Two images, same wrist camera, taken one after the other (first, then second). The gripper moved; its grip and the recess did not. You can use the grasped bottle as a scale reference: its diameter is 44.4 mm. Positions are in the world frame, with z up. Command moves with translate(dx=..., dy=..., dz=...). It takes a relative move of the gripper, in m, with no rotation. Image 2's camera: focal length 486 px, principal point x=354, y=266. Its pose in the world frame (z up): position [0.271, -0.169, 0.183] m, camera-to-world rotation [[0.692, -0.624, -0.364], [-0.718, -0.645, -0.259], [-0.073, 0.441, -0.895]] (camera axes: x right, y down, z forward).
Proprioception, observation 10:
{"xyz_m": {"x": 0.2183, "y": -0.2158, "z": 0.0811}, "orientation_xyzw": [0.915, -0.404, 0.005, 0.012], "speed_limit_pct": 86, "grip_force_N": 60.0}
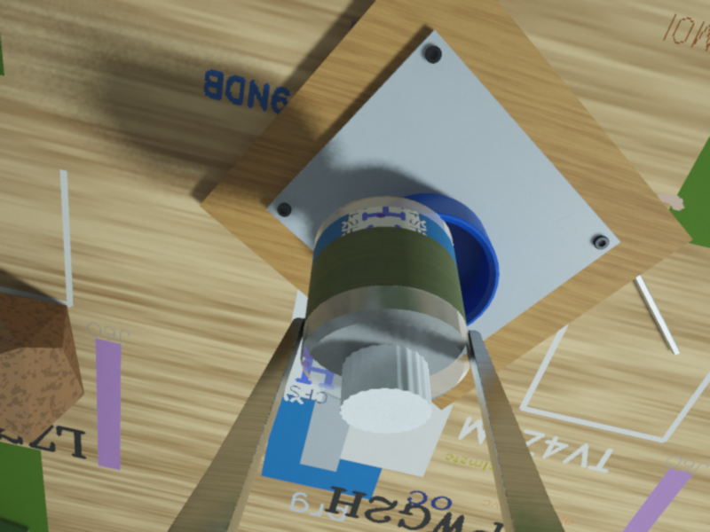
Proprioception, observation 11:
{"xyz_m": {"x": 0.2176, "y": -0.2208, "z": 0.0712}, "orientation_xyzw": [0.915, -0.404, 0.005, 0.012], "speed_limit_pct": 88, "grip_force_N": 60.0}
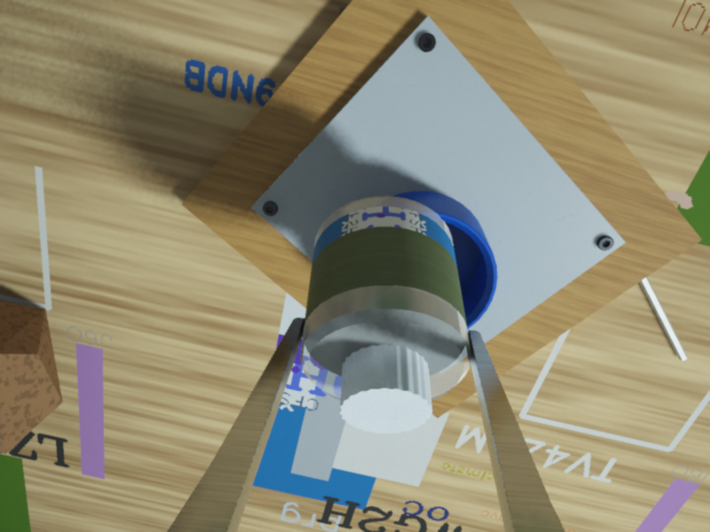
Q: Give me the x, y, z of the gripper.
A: {"x": 0.2176, "y": -0.2208, "z": 0.0712}
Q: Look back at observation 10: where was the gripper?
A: {"x": 0.2183, "y": -0.2158, "z": 0.0811}
